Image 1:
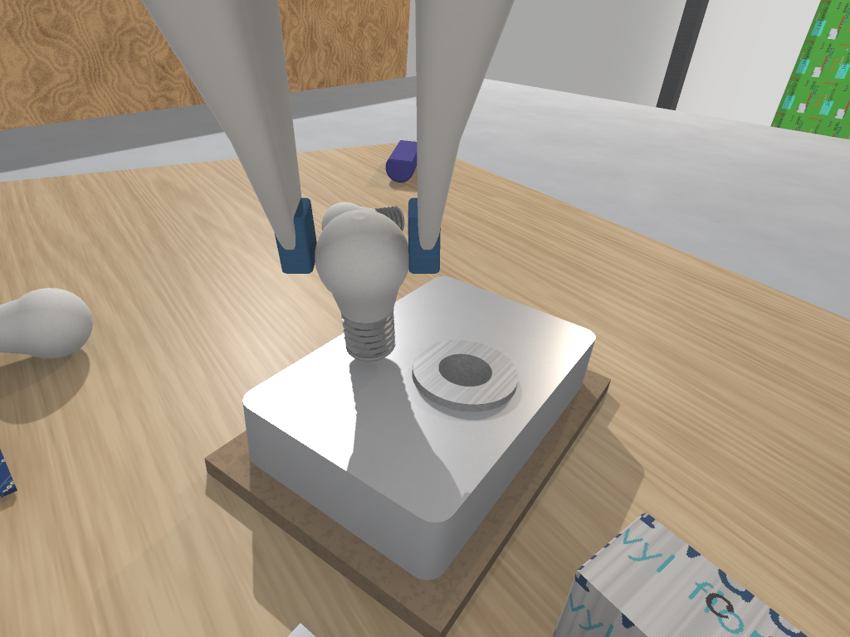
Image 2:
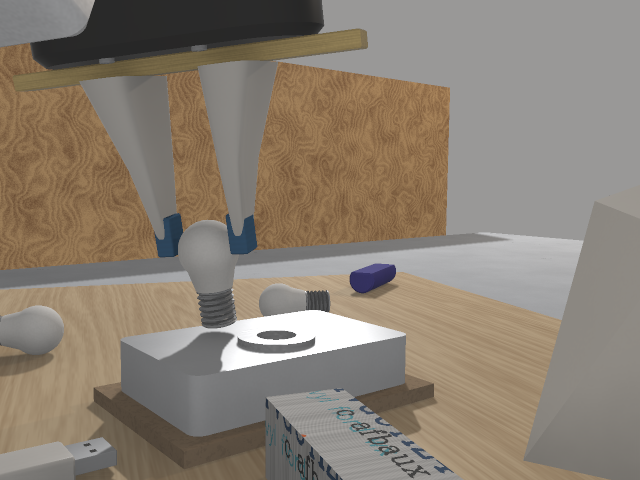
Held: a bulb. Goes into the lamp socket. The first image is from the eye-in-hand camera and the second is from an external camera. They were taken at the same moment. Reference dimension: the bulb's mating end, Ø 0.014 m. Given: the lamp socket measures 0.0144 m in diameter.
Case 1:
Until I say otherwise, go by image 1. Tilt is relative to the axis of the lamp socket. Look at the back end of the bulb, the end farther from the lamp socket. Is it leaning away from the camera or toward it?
Toward it
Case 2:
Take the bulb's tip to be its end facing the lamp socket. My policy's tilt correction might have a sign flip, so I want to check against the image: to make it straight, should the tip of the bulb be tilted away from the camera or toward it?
The tip should be tilted toward the camera.
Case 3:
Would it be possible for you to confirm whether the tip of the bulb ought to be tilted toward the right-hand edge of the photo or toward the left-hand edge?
It ought to be tilted toward the left-hand edge.
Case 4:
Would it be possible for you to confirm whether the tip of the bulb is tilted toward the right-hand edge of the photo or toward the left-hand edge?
It is tilted toward the right-hand edge.
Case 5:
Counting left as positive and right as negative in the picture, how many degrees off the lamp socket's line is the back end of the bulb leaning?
4°
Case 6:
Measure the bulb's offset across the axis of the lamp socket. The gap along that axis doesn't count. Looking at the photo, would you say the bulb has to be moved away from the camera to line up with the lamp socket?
No
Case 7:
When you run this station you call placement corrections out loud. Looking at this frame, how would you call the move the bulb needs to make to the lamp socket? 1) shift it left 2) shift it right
2
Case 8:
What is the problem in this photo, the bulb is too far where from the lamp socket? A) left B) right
A
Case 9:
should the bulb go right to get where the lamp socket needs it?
yes
